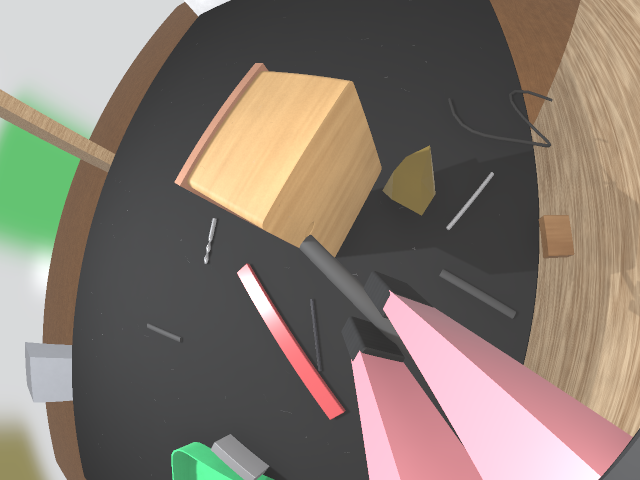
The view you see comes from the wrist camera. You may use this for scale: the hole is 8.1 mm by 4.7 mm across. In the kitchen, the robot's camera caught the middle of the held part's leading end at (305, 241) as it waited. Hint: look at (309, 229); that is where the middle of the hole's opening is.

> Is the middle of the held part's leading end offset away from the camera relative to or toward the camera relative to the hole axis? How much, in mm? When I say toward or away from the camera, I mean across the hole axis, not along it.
toward, 8.5 mm
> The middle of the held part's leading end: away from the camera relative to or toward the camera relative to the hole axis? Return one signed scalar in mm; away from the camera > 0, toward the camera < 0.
-8.5
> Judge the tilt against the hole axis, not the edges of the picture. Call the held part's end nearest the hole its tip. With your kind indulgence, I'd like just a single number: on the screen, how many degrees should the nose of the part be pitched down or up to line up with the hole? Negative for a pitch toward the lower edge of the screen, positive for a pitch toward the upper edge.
-15°
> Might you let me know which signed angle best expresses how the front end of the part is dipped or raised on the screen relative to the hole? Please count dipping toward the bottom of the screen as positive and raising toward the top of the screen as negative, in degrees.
-15°
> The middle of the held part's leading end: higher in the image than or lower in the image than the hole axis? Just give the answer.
lower
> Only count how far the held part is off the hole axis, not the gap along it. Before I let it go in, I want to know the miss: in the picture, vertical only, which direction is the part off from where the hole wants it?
Down
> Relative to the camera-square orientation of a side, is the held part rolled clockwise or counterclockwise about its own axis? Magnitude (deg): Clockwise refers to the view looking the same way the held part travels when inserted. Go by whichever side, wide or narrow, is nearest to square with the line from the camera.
counterclockwise, 19°
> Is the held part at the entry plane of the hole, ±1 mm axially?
no
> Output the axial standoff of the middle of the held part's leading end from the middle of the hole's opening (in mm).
5.3 mm
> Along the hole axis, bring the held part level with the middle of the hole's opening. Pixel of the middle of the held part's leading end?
(295, 236)
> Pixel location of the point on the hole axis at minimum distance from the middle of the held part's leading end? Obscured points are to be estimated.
(319, 234)
